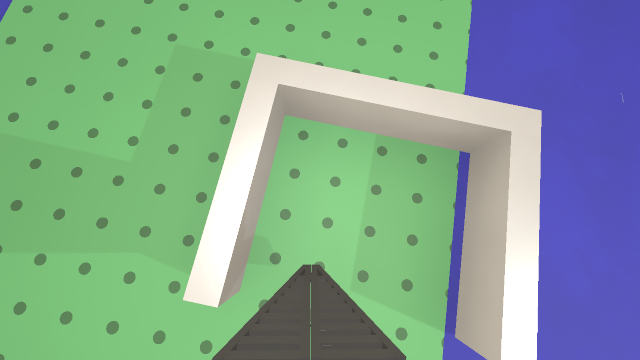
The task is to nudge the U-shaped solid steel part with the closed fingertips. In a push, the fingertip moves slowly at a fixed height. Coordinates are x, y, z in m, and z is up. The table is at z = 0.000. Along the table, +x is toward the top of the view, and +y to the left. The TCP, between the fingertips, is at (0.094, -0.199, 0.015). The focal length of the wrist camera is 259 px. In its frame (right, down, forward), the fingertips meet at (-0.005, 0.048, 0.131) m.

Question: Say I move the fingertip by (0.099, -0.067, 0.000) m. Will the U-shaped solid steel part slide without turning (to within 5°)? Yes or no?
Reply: Yes
